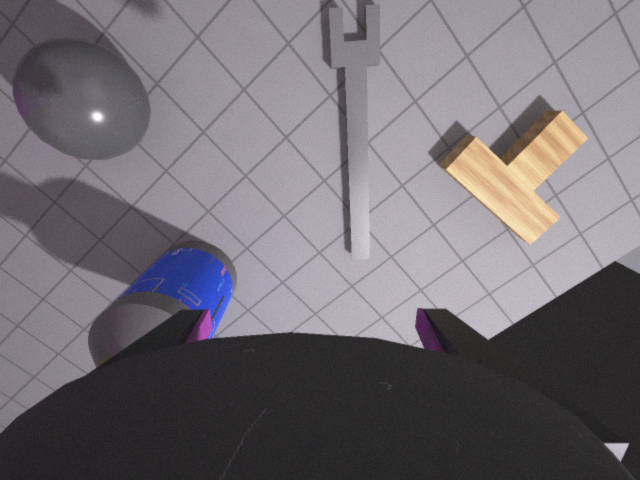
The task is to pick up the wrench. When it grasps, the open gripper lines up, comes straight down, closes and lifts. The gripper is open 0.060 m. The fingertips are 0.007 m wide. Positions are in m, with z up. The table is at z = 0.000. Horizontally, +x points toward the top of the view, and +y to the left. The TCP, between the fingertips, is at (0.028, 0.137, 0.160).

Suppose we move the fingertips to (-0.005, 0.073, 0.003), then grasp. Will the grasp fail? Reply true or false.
true

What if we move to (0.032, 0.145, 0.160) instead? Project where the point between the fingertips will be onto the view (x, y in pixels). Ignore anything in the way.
(287, 307)

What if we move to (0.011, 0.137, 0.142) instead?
(314, 329)

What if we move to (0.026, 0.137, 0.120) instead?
(315, 263)

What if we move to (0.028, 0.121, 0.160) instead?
(369, 317)

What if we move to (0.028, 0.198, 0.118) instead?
(166, 257)

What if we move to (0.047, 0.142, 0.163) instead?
(296, 262)

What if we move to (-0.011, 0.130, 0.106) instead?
(331, 322)
